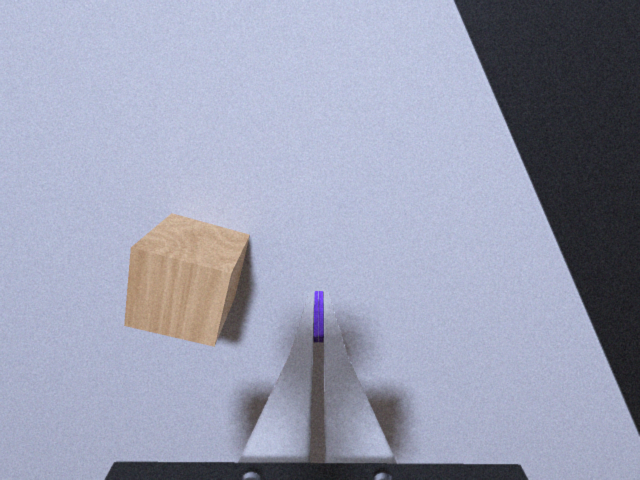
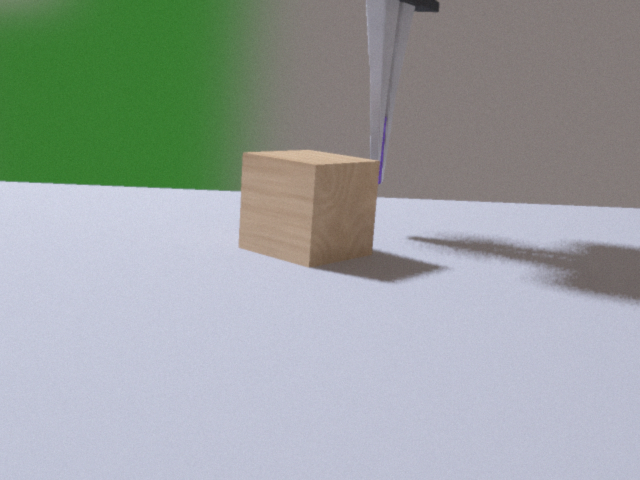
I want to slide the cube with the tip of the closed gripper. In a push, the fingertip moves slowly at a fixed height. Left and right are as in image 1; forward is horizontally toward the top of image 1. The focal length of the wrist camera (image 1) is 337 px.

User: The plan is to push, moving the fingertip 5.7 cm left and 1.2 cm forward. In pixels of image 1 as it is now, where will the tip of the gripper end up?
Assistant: (212, 274)

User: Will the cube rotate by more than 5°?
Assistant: Yes.

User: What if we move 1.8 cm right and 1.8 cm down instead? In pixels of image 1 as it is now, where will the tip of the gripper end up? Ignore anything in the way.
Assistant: (349, 276)
